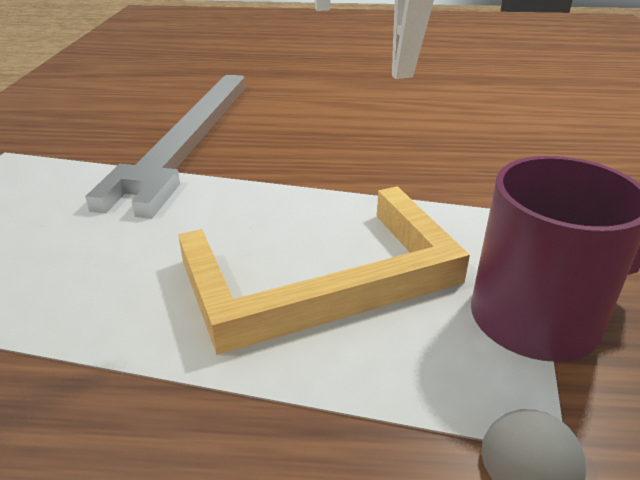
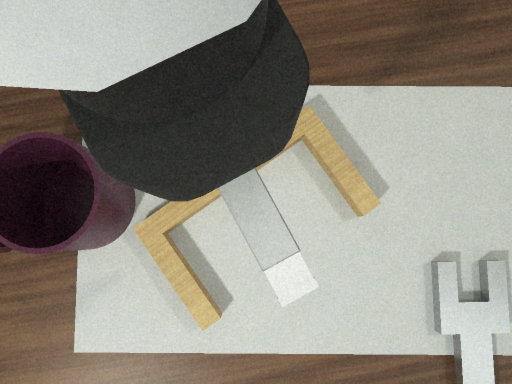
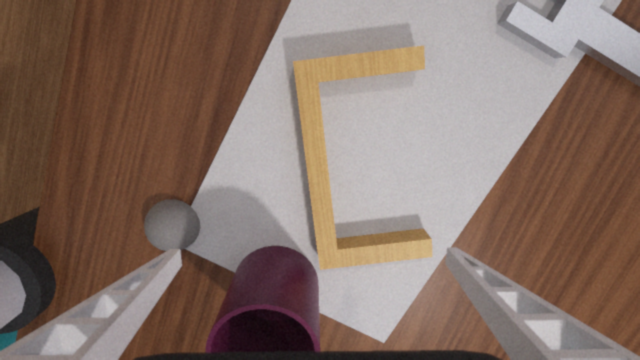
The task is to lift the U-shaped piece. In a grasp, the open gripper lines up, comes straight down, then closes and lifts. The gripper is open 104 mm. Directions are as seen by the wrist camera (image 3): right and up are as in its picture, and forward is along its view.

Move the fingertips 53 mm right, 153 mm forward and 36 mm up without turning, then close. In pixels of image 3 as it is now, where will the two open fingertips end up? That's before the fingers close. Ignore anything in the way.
(318, 172) and (444, 172)

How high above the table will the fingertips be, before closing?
10 mm

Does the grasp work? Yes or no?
No

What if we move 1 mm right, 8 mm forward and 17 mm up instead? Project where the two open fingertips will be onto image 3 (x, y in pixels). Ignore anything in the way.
(191, 210) and (441, 209)

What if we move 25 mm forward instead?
(202, 245) and (427, 244)

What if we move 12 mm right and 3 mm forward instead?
(213, 255) and (473, 254)
